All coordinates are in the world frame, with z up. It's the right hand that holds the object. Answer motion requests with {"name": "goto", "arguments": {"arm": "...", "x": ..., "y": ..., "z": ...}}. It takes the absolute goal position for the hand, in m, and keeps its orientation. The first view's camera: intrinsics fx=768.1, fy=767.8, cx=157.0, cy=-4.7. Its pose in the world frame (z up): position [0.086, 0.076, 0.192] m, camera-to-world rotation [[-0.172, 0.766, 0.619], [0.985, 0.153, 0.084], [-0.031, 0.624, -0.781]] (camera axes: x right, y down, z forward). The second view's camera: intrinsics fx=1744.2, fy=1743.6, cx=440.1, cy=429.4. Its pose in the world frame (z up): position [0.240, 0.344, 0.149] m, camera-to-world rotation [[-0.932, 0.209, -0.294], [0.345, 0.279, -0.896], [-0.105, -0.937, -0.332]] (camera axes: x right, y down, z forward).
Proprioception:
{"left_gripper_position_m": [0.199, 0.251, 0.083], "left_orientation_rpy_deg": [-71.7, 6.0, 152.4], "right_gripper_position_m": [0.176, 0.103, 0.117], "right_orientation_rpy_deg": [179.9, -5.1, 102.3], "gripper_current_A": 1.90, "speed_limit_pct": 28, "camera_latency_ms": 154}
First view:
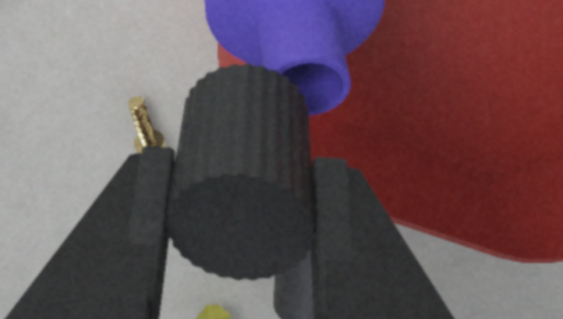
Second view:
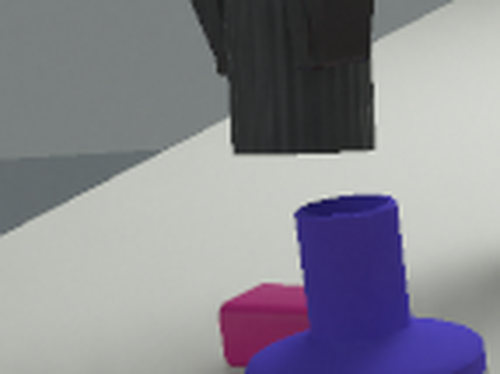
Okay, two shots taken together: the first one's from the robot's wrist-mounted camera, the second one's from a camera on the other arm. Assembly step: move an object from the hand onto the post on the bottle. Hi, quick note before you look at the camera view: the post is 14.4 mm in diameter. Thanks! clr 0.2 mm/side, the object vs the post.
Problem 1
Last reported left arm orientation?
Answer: [-71.7, 6.0, 152.4]
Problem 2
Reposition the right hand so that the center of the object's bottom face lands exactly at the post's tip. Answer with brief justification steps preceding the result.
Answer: Now at [0.176, 0.103, 0.117]
Move by [-0.002, 0.011, -0.006]
x: 0.176 - 0.002 = 0.174
y: 0.103 + 0.011 = 0.114
z: 0.117 - 0.006 = 0.111
So: {"name": "goto", "arguments": {"arm": "right", "x": 0.174, "y": 0.114, "z": 0.111}}
